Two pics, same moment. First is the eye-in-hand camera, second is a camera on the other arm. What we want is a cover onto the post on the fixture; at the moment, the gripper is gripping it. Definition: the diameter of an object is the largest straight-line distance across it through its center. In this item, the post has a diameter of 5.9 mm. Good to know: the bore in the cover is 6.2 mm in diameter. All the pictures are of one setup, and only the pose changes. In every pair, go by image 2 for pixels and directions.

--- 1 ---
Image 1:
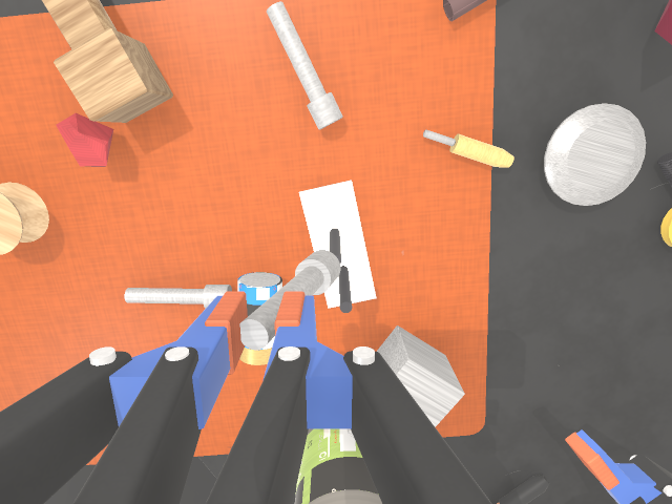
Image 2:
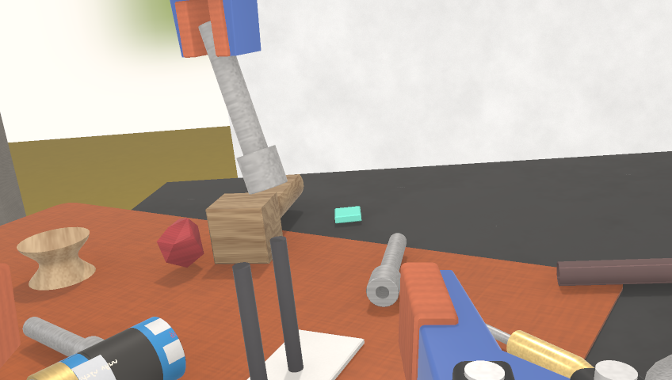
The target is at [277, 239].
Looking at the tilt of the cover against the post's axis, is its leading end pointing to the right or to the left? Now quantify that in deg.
Right, 11 deg
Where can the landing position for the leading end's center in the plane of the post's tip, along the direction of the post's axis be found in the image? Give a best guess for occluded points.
[275, 234]
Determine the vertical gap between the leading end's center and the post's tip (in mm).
18 mm

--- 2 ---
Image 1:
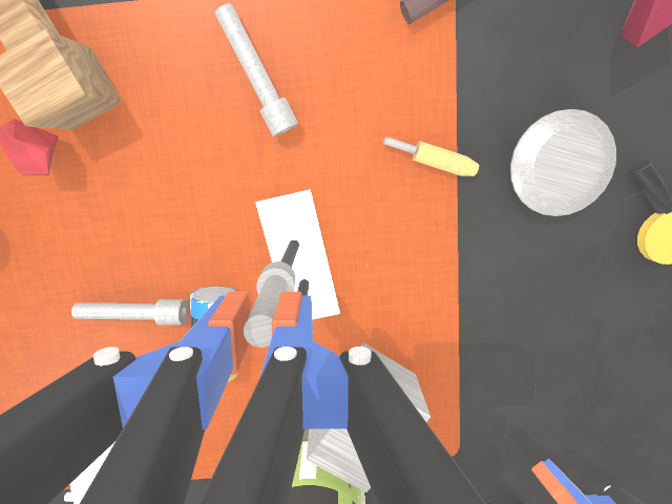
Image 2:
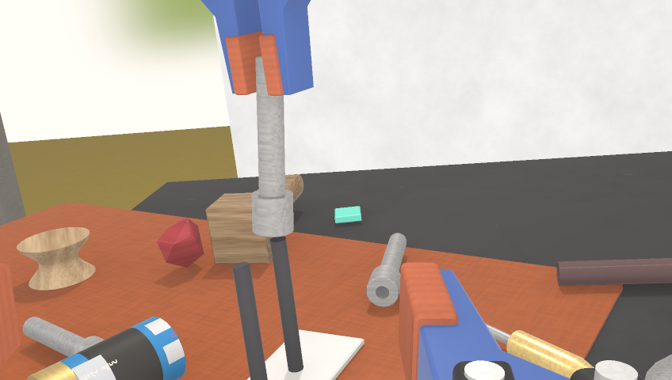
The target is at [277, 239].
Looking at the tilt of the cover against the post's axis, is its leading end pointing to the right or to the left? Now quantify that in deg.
Left, 6 deg
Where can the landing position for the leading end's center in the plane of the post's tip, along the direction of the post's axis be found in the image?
[274, 239]
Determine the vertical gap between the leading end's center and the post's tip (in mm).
3 mm

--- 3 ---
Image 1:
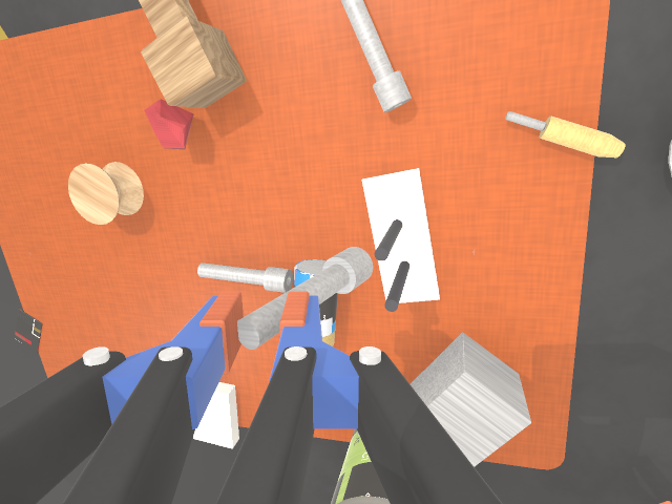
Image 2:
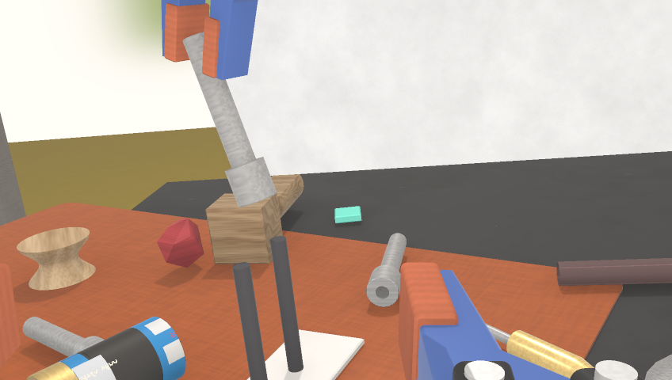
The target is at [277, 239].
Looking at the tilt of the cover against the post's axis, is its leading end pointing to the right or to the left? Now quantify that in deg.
Right, 13 deg
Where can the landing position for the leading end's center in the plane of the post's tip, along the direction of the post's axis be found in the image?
[263, 236]
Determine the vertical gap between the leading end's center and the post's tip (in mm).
14 mm

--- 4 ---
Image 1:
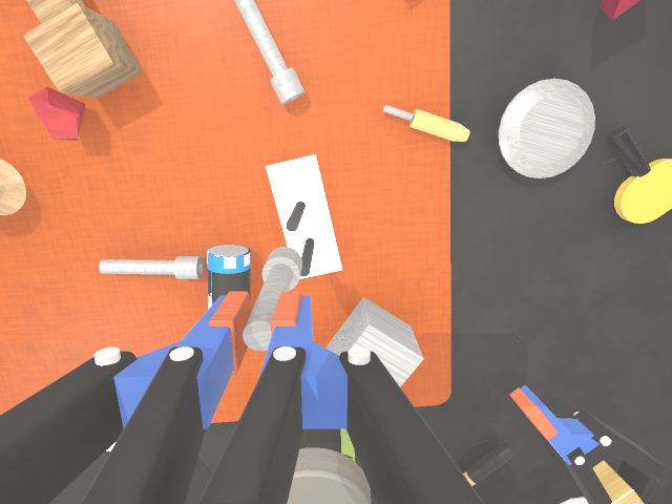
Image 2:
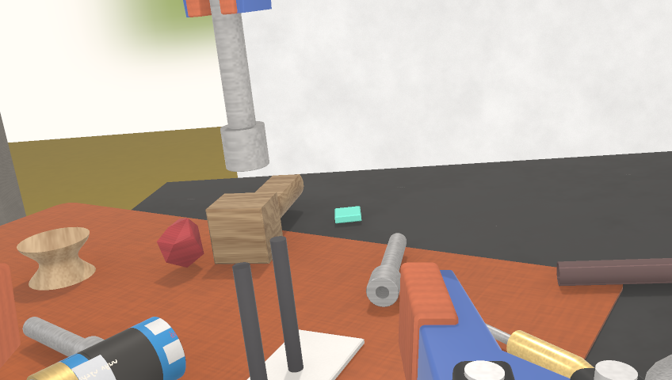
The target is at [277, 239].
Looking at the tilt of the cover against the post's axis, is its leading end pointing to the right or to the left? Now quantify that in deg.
0 deg
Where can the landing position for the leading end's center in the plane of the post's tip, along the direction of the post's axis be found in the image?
[260, 247]
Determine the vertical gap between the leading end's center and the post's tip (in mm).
30 mm
